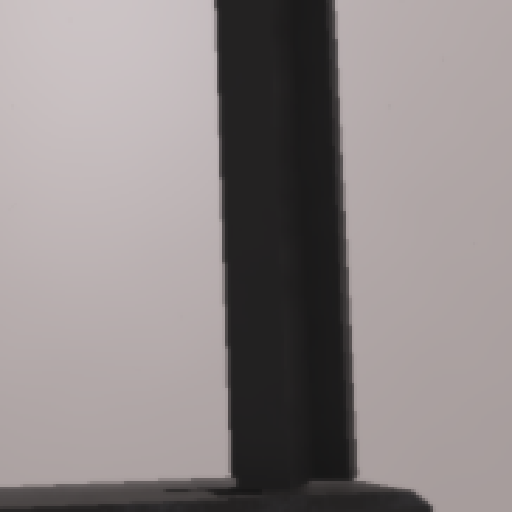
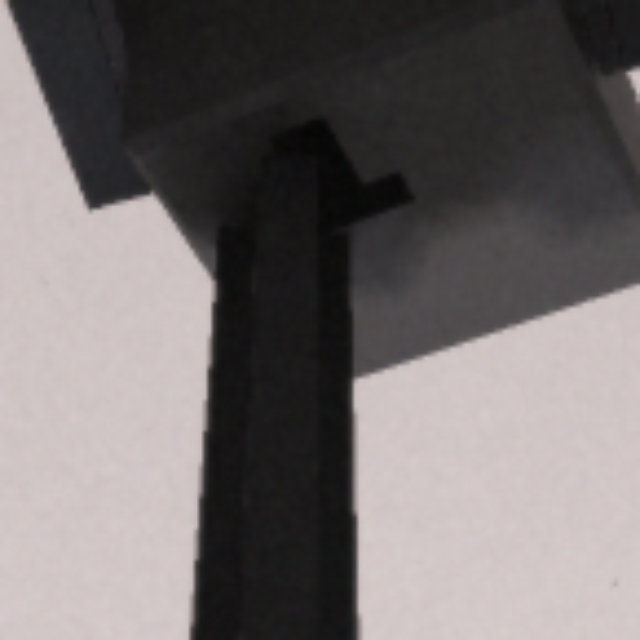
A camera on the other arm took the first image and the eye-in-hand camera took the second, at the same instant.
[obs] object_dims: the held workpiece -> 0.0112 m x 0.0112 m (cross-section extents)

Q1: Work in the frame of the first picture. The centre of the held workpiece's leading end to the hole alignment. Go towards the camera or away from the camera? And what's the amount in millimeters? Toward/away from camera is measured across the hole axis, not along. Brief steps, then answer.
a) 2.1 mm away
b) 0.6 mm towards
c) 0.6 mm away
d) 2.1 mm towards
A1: The first picture: tip at (281, 482), hole at (237, 491)
The second picture: tip at (285, 207), hole at (324, 176)
Let g be the gap along the axis, d the offset away from the first picture's camera, and s the offset to the right in the first picture
s ≈ 3.9 mm
In the first picture it looks 0.6 mm out along the axis: 1.0 g + 0.06 d = 0.6
In the second picture it looks 2.5 mm out along the axis: 0.64 g + 0.75 d + 0.16 s = 2.5
Solving: g = 0.5 mm, d = 2.1 mm
So: d

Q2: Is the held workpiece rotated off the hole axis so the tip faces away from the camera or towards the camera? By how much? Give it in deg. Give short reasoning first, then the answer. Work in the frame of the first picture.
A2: If it were straight, the held workpiece would be seen about 87° from end-on
It's seen about 84° from end-on
Its rear end leans 87 - 84 = 3° towards the camera, so its tip points away from the camera
So: away, 3 degrees

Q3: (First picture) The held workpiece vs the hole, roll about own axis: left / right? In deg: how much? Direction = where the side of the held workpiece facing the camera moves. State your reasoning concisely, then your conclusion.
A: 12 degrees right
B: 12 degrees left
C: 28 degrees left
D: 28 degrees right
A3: Across its tip, its midline runs from (221, 481) to (343, 484)
Matched to the hole, that would run from (219, 485) to (343, 480)
So it's rolled about 28° left
So: C

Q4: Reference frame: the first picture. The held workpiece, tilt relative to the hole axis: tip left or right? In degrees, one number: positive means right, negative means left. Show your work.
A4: Tip at (281, 482)
30 mm back along its center line: (268, 147)
If it were straight, that would be at (262, 150)
The difference has a component of 5.1 px right
At about 10.85 px/mm, that's 5.1 / 10.85 = 0.5 mm
Its rear end leans asin(0.5 / 30) = 1° that way, so its tip points left
So: -1
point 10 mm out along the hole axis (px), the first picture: (231, 374)
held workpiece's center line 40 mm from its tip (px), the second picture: (277, 583)
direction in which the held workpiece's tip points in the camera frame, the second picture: [0.04, -0.57, 0.82]
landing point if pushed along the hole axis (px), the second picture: (285, 204)
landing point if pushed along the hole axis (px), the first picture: (281, 488)
